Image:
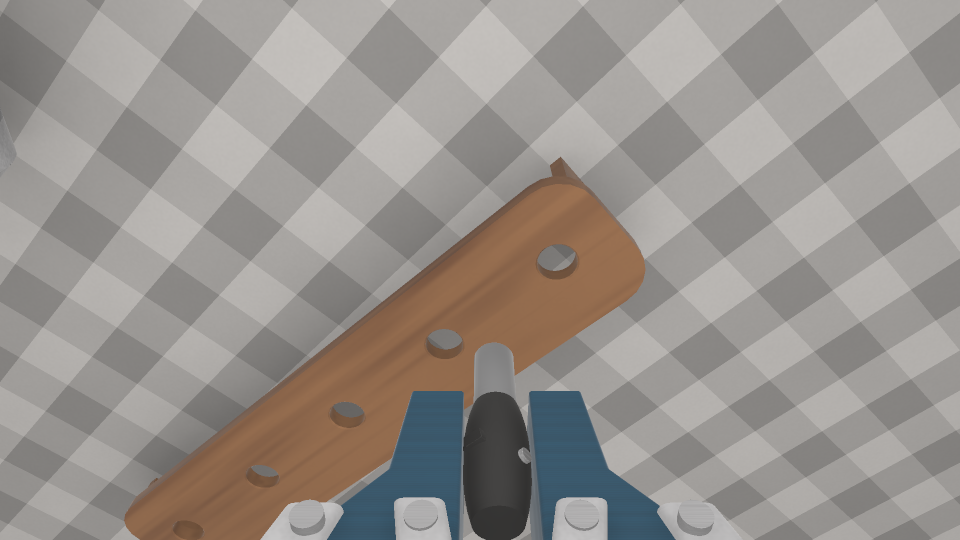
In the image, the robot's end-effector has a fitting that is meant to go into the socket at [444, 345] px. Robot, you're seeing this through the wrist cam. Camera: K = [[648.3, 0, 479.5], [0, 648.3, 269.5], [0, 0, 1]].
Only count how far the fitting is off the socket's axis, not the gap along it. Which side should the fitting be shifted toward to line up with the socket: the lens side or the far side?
the far side
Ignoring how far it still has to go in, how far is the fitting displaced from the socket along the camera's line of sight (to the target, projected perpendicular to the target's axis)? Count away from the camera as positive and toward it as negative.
-5.7 mm
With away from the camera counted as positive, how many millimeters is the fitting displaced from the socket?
-5.7 mm
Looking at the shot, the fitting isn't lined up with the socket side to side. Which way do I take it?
Left
